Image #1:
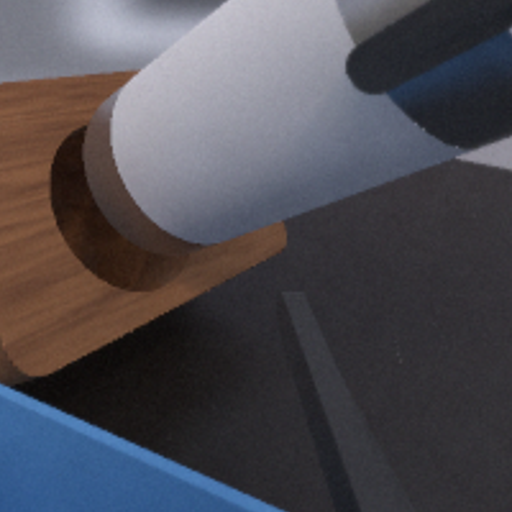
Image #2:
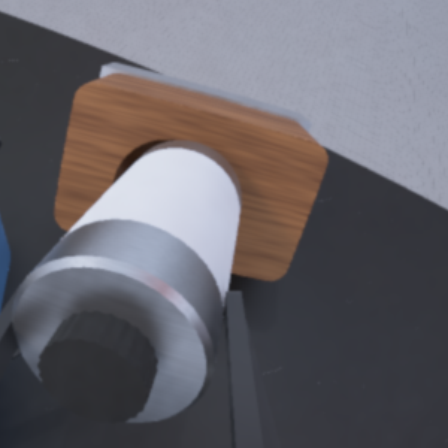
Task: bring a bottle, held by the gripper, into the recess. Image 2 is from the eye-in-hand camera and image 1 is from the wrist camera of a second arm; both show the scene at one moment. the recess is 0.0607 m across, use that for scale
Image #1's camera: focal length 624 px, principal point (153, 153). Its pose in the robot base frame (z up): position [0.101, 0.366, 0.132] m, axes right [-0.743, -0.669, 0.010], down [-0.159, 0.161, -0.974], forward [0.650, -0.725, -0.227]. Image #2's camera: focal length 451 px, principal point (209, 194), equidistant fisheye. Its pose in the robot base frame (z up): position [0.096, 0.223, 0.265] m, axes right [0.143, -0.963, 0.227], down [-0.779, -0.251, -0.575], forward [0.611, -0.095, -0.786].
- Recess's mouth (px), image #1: (127, 203)
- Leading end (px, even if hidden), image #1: (158, 170)
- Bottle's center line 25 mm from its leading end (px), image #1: (204, 144)
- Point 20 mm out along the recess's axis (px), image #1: (165, 181)
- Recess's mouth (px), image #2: (167, 193)
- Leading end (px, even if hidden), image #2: (184, 195)
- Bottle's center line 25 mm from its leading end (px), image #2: (174, 213)
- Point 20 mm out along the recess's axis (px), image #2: (163, 207)
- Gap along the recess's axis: 11.2 mm
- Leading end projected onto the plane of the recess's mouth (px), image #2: (185, 188)
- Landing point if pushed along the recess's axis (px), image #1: (138, 182)
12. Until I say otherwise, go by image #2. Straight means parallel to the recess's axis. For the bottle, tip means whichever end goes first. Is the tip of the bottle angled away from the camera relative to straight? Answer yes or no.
no
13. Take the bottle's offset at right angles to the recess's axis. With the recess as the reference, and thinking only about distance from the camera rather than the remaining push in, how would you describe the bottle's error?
Closer to the camera than the target
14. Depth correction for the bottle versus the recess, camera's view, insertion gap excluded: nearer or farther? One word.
farther
